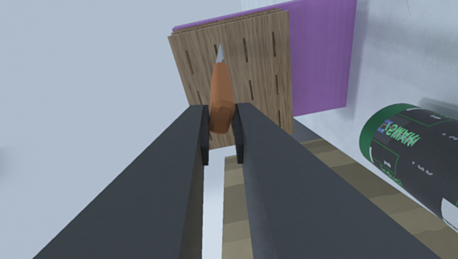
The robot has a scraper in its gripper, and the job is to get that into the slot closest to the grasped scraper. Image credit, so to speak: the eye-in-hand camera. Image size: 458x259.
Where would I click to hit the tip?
(218, 52)

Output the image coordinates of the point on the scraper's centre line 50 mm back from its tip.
(219, 70)

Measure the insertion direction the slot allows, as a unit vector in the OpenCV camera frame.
[-0.07, -0.52, 0.85]

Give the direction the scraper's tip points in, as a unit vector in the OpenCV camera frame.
[-0.05, -0.53, 0.84]

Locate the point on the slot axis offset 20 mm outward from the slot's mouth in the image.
(218, 62)

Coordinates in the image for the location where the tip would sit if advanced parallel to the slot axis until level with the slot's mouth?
(218, 52)

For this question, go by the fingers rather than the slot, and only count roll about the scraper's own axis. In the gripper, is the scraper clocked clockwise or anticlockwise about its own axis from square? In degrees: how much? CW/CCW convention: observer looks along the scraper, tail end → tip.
Clockwise, 16°

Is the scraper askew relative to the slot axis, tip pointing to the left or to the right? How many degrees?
Right, 1°

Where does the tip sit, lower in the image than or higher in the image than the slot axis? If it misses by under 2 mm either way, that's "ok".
Higher

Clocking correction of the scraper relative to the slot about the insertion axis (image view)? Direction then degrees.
CCW 25 deg

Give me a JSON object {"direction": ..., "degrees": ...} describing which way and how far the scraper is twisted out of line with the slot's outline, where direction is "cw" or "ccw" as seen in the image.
{"direction": "cw", "degrees": 25}
